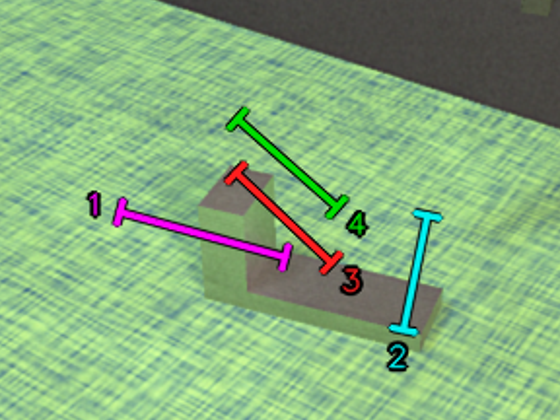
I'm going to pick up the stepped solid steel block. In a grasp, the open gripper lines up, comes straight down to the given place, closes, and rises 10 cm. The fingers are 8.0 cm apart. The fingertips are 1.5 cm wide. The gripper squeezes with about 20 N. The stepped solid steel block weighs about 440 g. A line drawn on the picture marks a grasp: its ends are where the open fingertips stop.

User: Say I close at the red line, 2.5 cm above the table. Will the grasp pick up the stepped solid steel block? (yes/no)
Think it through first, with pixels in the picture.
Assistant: Open fingertips: (236, 172) and (331, 262)
Way in: clear.
The fingers overlap it by 2.4 cm from their tips.
They meet a corner or a slope.
That's too steep for friction to hold.
Answer: no
